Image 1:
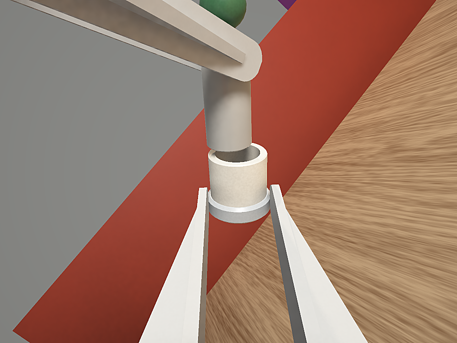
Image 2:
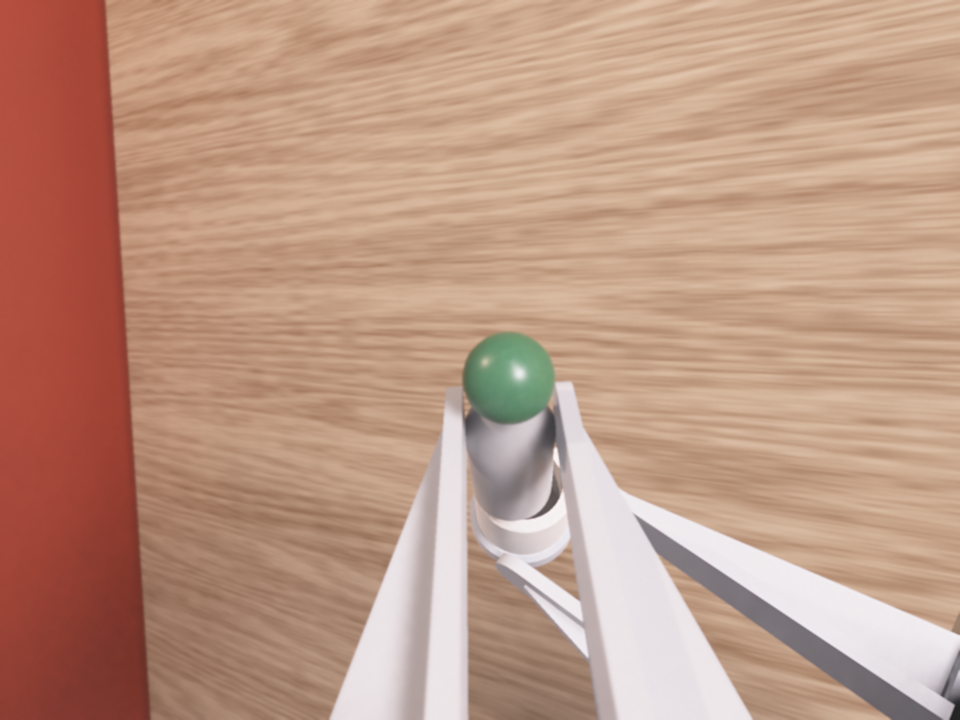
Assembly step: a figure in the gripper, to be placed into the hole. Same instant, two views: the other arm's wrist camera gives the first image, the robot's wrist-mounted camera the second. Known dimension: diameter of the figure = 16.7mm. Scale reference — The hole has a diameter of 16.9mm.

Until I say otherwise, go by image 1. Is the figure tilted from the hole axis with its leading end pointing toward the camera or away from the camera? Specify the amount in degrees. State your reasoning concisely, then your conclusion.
If it were straight, the figure would be seen about 67° from end-on
It's seen about 68° from end-on
Its back end leans 68 - 67 = 1° away from the camera, so its leading end points toward the camera
=> 1° toward
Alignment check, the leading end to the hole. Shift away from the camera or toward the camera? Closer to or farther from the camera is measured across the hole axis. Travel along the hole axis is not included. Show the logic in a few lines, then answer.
Image 1: leading end at (229, 143), hole at (237, 152)
Image 2: leading end at (511, 484), hole at (523, 482)
Let g be the gap along the axis, d the offset away from image 1's camera, and s the offset to the right in image 1
s ≈ -2.9 mm
In image 1 it looks 3.4 mm out along the axis: 0.91 g + 0.41 d = 3.4
In image 2 it looks -2.6 mm across the axis (right is positive): -0.84 d + 0.54 s = -2.6
Solving: g = 3.2 mm, d = 1.2 mm
=> Toward
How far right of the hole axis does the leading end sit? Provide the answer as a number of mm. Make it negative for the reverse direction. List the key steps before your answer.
Leading end at (229, 143), hole at (237, 152)
Gap along the axis ≈ 3.2 mm
Pushed straight in, it lands at (229, 151)
Its miss has a component of 7.8 px left
Scale that way ≈ 2.68 px/mm
Offset = 7.8 / 2.68 = 2.9 mm
=> -2.9
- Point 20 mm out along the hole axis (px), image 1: (235, 99)
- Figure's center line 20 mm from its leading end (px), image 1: (226, 90)
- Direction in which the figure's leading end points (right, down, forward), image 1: [0.05, 0.89, 0.45]
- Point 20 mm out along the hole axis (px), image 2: (525, 444)
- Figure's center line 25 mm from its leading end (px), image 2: (510, 434)
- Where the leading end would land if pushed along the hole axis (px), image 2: (511, 489)
